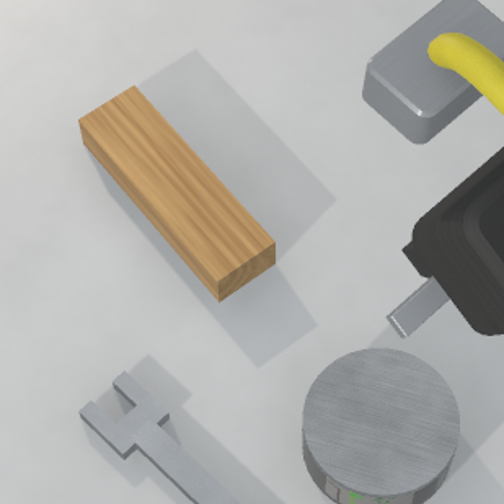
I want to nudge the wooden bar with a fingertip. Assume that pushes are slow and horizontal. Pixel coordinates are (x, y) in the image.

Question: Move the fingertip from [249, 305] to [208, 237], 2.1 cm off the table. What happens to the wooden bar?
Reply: It slides along with almost no turn.
